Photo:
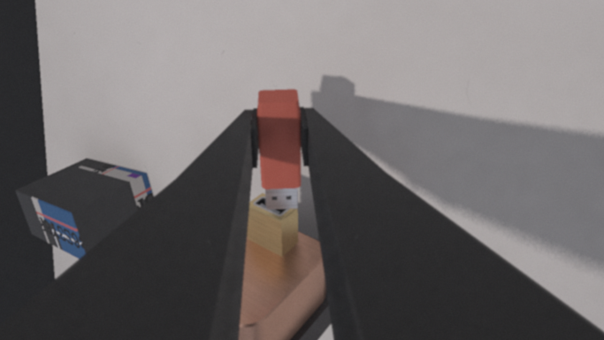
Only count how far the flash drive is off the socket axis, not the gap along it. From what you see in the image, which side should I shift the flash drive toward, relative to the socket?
The left
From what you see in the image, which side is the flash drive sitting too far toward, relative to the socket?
The right
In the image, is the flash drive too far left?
No
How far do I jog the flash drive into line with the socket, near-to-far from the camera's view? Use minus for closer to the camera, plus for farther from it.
+4.2 mm
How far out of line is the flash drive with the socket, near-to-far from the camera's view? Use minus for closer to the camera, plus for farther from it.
-4.2 mm
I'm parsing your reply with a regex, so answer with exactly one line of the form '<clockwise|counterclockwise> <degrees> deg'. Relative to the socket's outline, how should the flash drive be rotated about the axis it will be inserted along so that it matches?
clockwise 39 deg
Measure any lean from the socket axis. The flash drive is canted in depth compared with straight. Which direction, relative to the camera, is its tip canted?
Away from the camera
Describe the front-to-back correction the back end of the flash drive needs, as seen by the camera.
Leaning away from the camera
